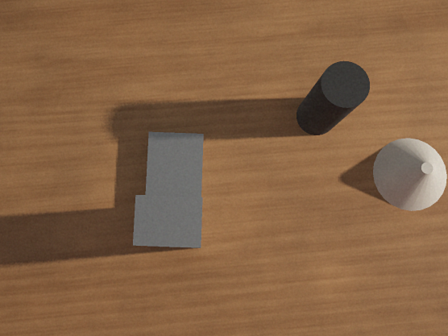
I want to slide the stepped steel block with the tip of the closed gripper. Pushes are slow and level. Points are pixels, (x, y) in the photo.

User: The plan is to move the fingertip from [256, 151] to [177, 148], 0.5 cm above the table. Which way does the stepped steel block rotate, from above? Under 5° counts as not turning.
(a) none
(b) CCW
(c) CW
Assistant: b
